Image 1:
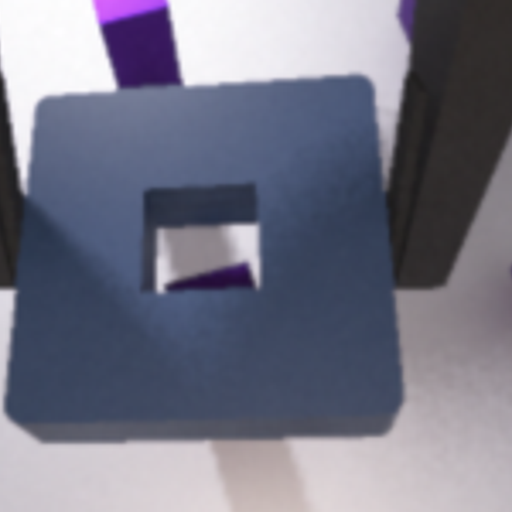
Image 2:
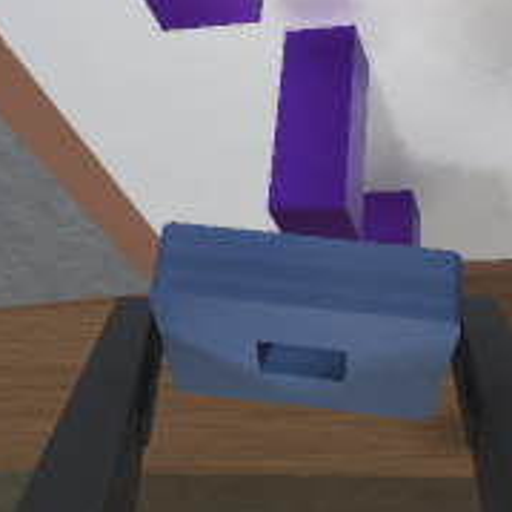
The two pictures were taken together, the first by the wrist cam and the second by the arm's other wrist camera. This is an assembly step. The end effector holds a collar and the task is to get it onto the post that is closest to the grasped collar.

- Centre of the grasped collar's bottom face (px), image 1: [209, 273]
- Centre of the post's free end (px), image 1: [217, 312]
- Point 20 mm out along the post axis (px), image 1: [205, 250]
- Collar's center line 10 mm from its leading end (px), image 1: [200, 237]
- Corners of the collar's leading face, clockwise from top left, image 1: [57, 140], [366, 121], [396, 437], [31, 445]
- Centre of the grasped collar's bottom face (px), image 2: [308, 295]
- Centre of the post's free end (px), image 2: [315, 226]
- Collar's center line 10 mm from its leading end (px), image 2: [302, 360]
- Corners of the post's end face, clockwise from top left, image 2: [267, 209], [345, 206], [361, 241], [287, 244]
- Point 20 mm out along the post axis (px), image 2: [306, 350]
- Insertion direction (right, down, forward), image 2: [0.09, -0.82, 0.56]
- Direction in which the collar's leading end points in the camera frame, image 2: [0.12, -0.82, 0.56]
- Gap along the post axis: 12 mm
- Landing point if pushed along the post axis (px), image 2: [314, 224]
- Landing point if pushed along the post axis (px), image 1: [215, 307]

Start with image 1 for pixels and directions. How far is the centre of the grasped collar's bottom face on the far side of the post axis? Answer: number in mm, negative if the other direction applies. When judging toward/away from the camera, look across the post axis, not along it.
1

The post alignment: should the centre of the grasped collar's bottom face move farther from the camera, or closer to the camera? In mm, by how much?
Closer, 1 mm

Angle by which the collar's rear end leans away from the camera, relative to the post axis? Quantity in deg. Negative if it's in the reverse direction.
1

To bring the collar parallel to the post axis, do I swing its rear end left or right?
Right

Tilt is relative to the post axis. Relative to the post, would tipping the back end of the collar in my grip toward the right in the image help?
Yes

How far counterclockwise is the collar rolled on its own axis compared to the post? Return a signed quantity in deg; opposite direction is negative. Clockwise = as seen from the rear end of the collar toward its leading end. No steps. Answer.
-14

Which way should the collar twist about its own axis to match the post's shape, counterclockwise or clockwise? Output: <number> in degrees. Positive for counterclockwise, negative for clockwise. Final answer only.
14
